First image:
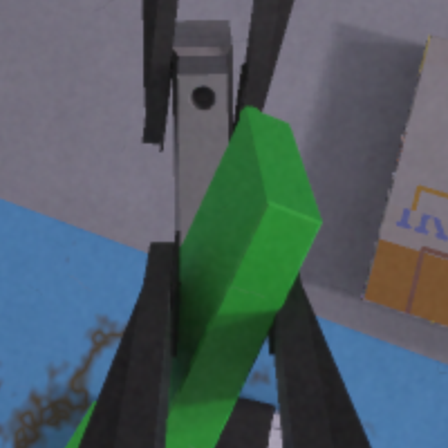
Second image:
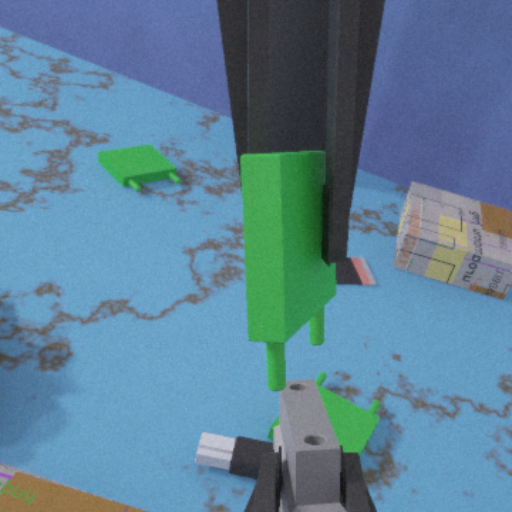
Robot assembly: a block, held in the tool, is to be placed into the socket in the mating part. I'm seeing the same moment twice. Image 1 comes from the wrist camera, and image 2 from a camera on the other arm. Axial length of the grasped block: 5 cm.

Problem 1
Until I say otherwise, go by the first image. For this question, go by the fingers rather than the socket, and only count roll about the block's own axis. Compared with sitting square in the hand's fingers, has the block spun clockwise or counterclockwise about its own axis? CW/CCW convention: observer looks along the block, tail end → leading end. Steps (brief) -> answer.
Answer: Across its leading end, its midline runs from [205, 186] to [225, 194]
Square in the fingers, that would run from [204, 190] to [225, 190]
So it's rolled about 25° clockwise
=> Clockwise
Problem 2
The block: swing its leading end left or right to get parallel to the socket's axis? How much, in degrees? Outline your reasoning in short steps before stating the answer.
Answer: Leading end at [215, 190]
50 mm back along its center line: [231, 344]
If it were straight, that would be at [221, 345]
The difference has a component of 9.7 px right
At about 7.36 px/mm, that's 9.7 / 7.36 = 1.3 mm
Its tail end leans asin(1.3 / 50) = 1° that way, so its leading end points left
=> Right, 1°
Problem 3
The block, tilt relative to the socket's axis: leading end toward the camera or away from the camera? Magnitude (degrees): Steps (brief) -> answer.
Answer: Leading end at [215, 190]
50 mm back along its center line: [231, 344]
If it were straight, that would be at [221, 345]
The difference has a component of 0.1 px toward the camera
At about 6.77 px/mm, that's 0.1 / 6.77 = 0.0 mm
Its tail end leans asin(0.0 / 50) = 0° that way
=> 0°
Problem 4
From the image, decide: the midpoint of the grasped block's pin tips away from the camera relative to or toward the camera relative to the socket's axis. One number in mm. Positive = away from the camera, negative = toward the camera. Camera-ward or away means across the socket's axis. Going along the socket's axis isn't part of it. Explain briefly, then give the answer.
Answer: The first image: leading end at [215, 190], socket at [203, 173]
The second image: leading end at [298, 364], socket at [306, 410]
Let g be the gap along the axis, d the offset away from the first image's camera, and s the offset to the right in the first image
s ≈ 2.2 mm
In the first image it looks 3.0 mm out along the axis: 0.39 g + 0.92 d - 0.01 s = 3.0
In the second image it looks 10.9 mm out along the axis: 0.91 g + 0.41 d - 0.06 s = 10.9
Solving: g = 13.2 mm, d = -2.3 mm
=> -2.3
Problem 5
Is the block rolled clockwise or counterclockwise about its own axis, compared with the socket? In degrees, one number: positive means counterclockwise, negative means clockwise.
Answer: -25
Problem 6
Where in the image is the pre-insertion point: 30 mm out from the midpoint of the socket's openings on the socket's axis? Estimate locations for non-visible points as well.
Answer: [204, 245]
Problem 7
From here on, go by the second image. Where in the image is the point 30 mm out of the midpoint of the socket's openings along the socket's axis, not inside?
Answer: [306, 294]
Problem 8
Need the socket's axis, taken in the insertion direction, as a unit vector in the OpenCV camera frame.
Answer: [-0.01, 0.98, 0.20]
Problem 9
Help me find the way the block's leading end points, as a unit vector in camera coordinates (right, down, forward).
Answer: [0.01, 0.98, 0.20]
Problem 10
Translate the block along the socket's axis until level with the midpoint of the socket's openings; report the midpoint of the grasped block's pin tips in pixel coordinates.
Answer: [298, 414]
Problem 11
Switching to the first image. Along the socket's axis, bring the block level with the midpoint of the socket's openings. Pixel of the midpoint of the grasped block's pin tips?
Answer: [214, 162]
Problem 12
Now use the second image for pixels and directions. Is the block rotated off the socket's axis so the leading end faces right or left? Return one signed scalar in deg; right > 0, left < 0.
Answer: 1
